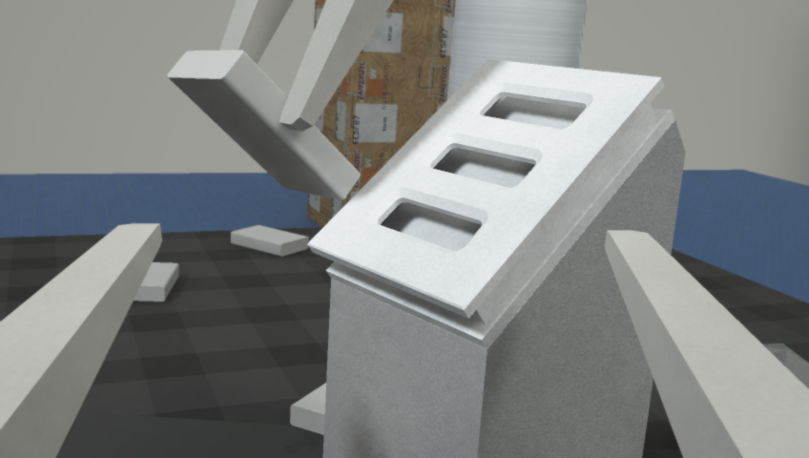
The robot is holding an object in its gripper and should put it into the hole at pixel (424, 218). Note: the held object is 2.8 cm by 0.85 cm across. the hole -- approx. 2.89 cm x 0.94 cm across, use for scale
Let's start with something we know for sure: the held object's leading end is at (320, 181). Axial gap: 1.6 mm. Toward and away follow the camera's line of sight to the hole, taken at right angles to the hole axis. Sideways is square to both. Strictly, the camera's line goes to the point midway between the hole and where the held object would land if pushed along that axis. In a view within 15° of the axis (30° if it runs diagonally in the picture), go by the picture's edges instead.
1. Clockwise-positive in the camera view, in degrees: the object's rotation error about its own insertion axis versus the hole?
-3°
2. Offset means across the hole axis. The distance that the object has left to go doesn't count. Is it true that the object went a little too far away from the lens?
Yes
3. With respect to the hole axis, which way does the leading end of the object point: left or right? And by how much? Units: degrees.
right, 10 deg
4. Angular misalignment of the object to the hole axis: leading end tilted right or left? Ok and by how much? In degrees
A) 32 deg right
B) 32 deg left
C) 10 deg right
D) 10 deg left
C
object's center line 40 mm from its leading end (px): (213, 74)
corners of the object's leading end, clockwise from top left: (299, 163), (362, 173), (343, 200), (282, 188)
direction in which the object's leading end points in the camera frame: [0.56, 0.58, 0.59]
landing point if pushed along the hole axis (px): (323, 185)
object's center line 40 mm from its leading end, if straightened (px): (236, 55)
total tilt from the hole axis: 10 deg
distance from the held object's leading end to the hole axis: 40 mm
